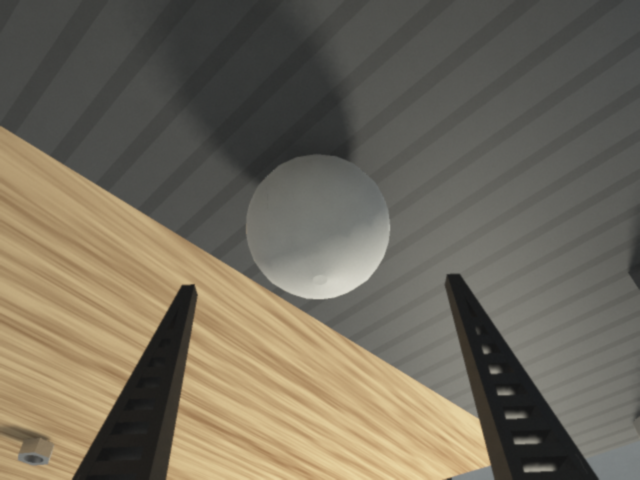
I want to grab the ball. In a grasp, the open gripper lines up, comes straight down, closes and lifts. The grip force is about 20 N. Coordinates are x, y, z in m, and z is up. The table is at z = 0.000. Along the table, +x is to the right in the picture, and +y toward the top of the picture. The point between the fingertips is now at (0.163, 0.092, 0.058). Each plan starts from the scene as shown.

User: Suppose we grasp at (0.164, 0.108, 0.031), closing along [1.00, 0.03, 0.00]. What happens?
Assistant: It slips out as the fingers close.

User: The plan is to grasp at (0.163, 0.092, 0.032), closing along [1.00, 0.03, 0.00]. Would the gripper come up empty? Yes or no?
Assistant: No

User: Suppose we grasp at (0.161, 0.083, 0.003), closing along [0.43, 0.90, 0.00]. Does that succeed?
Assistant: Yes.
